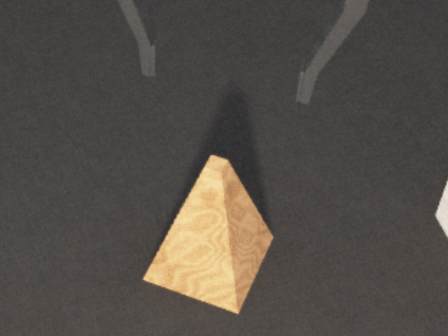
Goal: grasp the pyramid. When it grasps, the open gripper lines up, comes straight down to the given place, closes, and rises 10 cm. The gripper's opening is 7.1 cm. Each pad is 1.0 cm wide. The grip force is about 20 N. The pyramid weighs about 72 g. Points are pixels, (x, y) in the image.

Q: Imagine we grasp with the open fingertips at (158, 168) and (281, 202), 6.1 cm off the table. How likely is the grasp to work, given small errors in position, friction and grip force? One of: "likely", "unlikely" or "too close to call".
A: likely
